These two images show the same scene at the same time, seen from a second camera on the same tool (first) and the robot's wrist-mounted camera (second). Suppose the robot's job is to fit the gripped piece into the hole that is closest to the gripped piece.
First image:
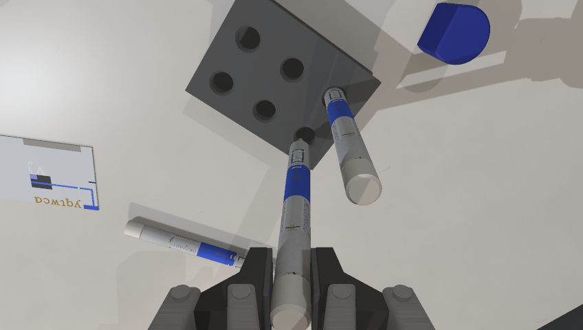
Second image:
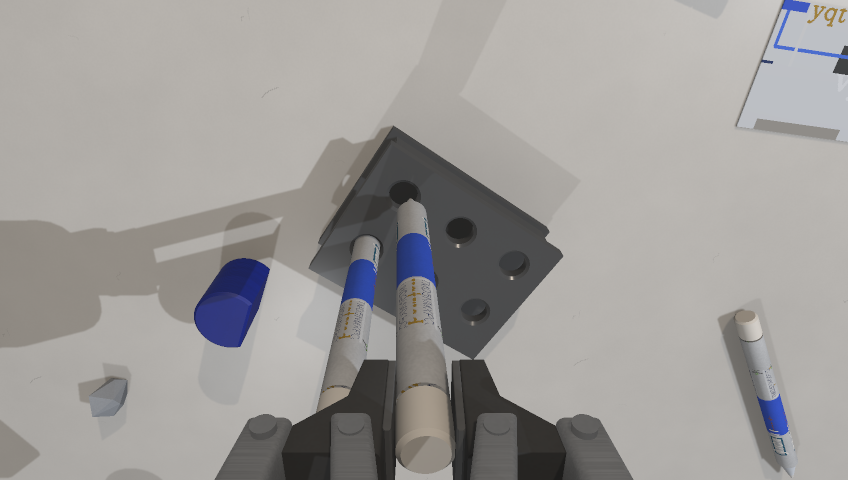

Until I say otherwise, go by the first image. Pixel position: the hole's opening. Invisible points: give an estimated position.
x=305, y=137
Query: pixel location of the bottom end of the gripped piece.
x=300, y=138
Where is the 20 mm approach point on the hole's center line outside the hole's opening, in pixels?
x=306, y=150
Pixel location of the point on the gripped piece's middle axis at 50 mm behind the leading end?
x=298, y=177
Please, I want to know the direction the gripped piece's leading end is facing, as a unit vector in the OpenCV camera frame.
[0.04, -0.43, 0.90]
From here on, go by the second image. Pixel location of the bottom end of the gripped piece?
x=410, y=199
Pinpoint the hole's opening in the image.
x=403, y=196
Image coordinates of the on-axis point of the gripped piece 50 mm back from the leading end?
x=413, y=252
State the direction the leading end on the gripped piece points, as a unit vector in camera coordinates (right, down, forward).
[-0.04, -0.42, 0.91]
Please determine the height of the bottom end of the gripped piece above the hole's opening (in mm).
3 mm
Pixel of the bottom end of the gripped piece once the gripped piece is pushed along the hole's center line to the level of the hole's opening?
x=410, y=197
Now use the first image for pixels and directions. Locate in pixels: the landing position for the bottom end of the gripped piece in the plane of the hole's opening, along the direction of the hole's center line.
x=300, y=137
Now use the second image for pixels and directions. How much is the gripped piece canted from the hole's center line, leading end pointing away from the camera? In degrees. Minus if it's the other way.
0.3
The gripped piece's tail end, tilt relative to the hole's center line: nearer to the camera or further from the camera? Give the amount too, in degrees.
nearer, 0.3°
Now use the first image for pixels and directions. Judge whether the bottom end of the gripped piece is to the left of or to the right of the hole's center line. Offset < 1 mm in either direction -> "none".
left
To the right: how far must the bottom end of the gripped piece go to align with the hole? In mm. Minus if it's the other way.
3
